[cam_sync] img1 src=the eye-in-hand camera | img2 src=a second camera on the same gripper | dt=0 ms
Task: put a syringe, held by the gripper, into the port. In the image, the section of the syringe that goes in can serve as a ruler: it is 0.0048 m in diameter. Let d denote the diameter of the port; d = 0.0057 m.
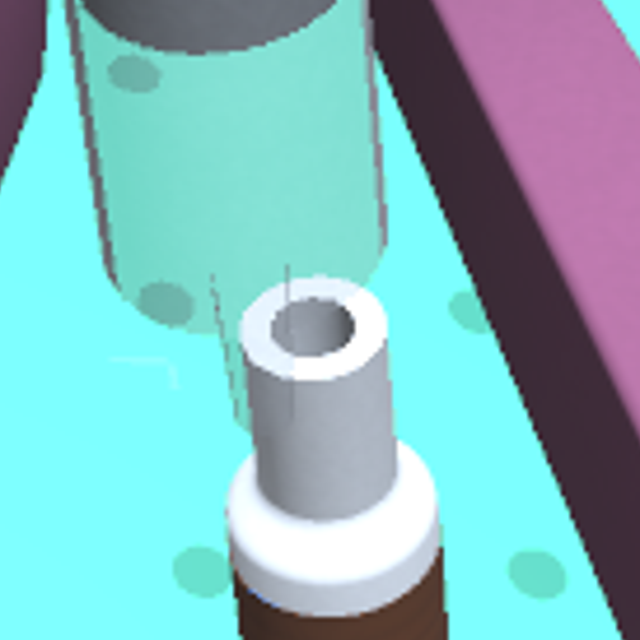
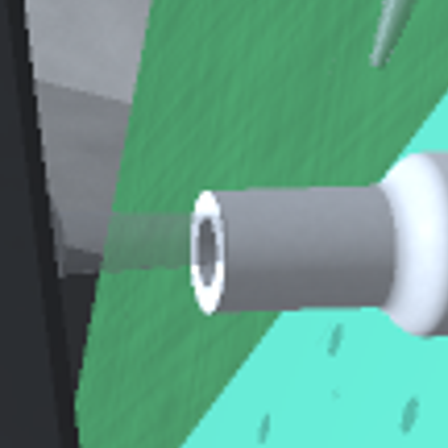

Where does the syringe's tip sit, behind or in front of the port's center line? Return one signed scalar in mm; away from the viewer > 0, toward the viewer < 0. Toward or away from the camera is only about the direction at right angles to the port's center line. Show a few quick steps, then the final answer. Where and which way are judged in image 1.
Image 1: tip at (265, 414), port at (312, 327)
Image 2: tip at (221, 238), port at (206, 252)
Let g be the gap along the axis, d the offset away from image 1's camera, and s the offset to the right in image 1
s ≈ -3.7 mm
In image 1 it looks -5.2 mm out along the axis: 0.72 g + 0.7 d + 0.01 s = -5.2
In image 2 it looks -1.1 mm out along the axis: 0.96 g + 0.24 d + 0.13 s = -1.1
Solving: g = 1.6 mm, d = -9.0 mm
Final answer: -9.0

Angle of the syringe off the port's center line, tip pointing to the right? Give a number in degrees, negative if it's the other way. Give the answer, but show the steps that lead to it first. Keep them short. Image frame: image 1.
Tip at (265, 414)
30 mm back along its center line: (223, 52)
If it were straight, that would be at (222, 53)
The difference has a component of 0.3 px to the right
At about 17.2 px/mm, that's 0.3 / 17.2 = 0.0 mm
Its rear end leans asin(0.0 / 30) = 0° that way
Final answer: 0

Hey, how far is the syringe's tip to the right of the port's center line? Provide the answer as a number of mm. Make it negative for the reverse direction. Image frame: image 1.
-3.7
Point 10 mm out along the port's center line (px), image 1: (301, 216)
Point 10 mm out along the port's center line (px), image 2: (82, 256)
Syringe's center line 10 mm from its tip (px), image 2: (90, 242)
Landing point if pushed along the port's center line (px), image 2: (242, 237)
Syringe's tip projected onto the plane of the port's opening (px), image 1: (267, 432)
